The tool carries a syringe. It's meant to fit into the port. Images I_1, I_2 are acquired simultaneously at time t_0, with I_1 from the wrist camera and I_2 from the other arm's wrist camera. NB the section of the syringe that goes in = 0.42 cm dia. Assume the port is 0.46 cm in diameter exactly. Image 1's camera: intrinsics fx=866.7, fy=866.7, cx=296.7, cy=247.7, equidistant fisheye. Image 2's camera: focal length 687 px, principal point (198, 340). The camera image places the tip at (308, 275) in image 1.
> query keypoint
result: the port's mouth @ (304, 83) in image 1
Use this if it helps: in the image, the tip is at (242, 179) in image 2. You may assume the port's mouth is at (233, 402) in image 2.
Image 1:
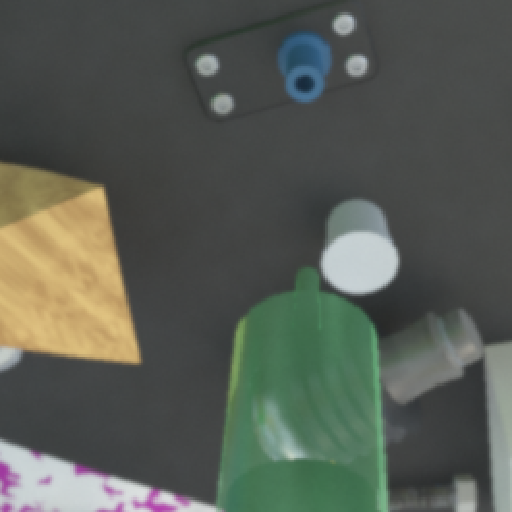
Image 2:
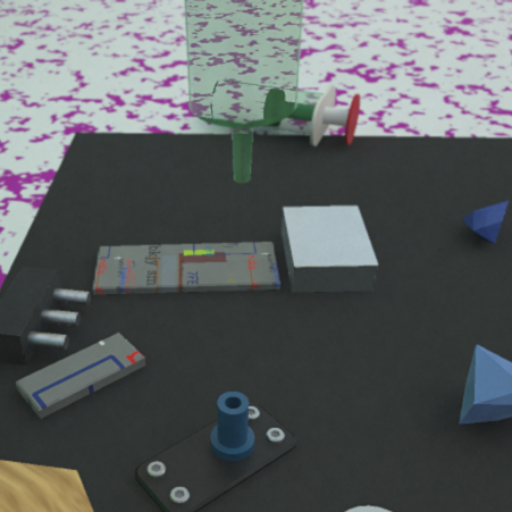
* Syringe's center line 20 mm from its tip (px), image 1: (305, 364)

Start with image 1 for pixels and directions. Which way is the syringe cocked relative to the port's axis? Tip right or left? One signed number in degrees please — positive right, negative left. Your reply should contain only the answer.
2

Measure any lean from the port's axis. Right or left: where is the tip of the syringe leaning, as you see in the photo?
right
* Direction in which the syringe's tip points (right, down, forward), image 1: [0.03, -0.59, 0.80]

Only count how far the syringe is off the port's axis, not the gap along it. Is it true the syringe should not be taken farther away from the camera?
Yes
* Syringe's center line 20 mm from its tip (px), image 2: (242, 82)
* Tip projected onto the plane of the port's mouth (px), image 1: (304, 94)
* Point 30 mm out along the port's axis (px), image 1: (306, 146)
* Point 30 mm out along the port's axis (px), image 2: (234, 317)
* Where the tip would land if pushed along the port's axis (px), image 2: (236, 409)

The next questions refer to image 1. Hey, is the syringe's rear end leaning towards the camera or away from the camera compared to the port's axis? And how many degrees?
2 degrees away

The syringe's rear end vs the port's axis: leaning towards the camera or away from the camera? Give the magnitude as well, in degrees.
2 degrees away

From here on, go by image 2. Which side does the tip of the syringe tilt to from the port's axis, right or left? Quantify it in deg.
1 degree right
